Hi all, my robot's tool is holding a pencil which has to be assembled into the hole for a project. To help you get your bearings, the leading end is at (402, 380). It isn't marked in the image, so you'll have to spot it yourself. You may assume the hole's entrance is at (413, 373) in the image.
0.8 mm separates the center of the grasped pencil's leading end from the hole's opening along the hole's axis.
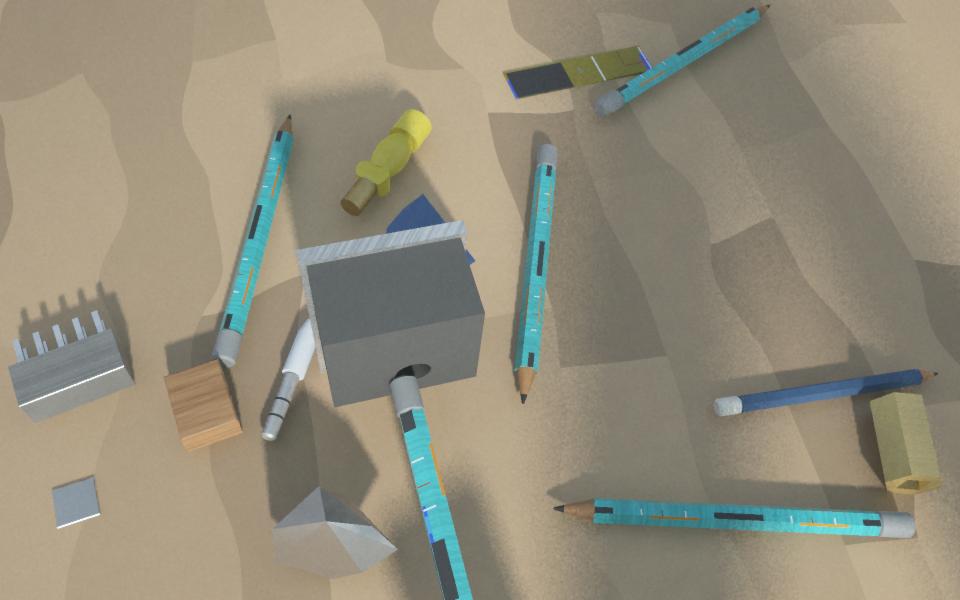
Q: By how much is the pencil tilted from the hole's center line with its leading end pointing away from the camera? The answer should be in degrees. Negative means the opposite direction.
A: -1

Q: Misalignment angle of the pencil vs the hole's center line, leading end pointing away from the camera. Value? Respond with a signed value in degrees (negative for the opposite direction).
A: -1

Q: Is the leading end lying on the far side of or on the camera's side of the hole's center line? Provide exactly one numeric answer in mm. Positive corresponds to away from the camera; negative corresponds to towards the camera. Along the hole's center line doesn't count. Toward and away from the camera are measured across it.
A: 1.6
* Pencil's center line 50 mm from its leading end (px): (434, 507)
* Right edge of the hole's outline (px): (430, 368)
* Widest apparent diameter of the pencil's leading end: 22 px
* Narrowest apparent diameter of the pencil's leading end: 9 px
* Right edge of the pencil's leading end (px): (413, 377)
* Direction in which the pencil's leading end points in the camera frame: [-0.27, -0.84, 0.48]
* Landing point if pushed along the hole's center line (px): (402, 378)
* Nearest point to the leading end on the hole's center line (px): (414, 375)
